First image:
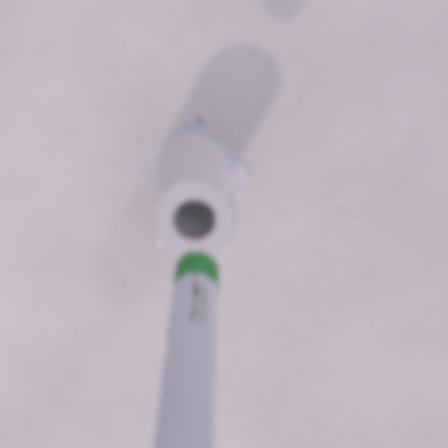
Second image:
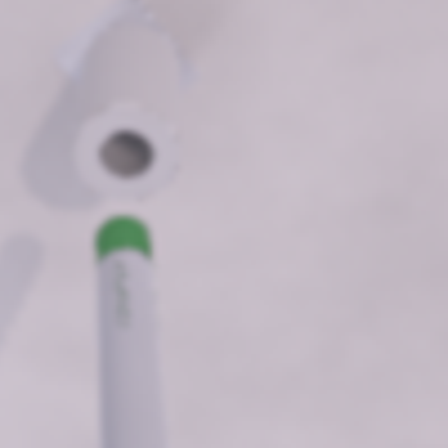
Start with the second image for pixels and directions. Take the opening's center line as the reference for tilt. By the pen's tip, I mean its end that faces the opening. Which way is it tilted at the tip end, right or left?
left
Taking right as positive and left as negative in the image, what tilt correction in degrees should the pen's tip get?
3°
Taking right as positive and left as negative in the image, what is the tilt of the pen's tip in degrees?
-3°
